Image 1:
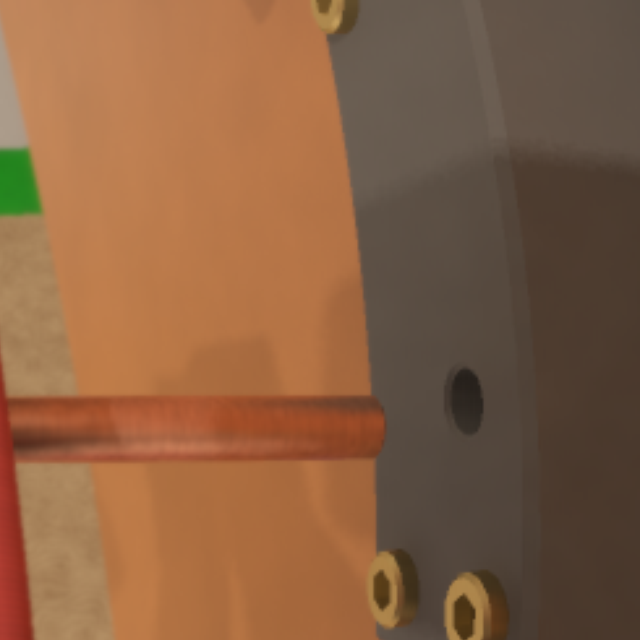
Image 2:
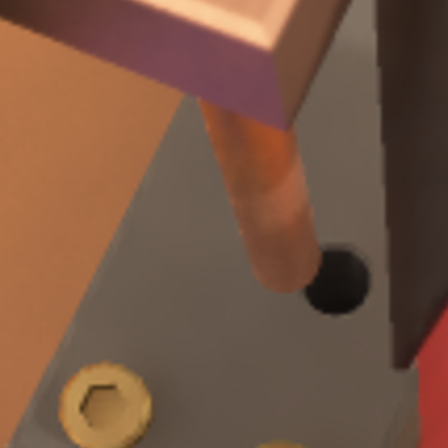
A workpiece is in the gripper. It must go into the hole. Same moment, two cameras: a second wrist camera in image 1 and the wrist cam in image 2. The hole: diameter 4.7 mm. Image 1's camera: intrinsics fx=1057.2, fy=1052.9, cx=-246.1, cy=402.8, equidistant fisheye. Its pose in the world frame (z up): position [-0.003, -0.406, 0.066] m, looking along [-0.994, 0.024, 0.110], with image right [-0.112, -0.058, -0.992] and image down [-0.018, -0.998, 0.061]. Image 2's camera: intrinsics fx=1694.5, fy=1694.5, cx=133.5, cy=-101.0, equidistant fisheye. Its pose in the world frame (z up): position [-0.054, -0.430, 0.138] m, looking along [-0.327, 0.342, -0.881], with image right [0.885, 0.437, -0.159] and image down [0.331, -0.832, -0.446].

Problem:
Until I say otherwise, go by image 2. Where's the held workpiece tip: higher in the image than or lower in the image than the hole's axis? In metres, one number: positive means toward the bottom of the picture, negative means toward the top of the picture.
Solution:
0.000
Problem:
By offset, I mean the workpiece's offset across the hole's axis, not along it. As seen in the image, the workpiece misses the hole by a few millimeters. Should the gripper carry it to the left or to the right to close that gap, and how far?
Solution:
To the right, 3 mm
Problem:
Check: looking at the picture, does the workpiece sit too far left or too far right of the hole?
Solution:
Too far left
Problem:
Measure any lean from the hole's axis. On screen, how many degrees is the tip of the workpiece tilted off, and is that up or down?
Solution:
4°, down
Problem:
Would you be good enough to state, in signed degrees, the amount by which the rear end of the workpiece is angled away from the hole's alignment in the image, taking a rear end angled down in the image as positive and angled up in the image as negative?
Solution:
-4°
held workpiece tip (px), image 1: (374, 427)
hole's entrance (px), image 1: (462, 402)
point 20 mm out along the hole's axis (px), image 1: (207, 420)
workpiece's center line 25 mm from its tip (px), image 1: (35, 429)
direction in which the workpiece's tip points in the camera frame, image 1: [0.99, 0.00, -0.14]
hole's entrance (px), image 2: (336, 280)
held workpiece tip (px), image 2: (285, 261)
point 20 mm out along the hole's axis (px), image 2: (319, 198)
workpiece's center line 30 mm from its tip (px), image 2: (237, 71)
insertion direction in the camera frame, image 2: [0.16, 0.45, 0.88]
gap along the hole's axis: 0.006 m
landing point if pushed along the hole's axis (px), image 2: (292, 283)
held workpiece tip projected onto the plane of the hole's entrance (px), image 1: (445, 421)
